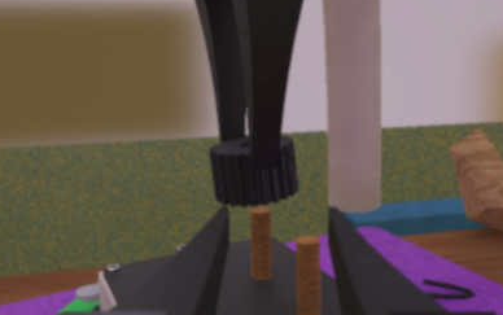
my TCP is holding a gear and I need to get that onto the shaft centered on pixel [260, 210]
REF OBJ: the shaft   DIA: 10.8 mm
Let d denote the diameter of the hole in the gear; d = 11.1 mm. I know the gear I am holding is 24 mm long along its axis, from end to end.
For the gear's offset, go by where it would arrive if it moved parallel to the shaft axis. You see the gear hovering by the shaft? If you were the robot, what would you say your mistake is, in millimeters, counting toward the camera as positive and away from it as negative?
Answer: +24.7 mm
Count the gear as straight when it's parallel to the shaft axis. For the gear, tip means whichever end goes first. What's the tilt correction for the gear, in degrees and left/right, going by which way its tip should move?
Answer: 6° left
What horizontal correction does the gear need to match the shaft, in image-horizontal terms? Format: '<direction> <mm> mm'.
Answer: right 1.6 mm
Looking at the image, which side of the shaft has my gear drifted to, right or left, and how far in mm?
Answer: Left, 1.6 mm
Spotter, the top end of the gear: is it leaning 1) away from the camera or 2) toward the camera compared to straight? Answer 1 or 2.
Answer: 2
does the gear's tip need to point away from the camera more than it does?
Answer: no
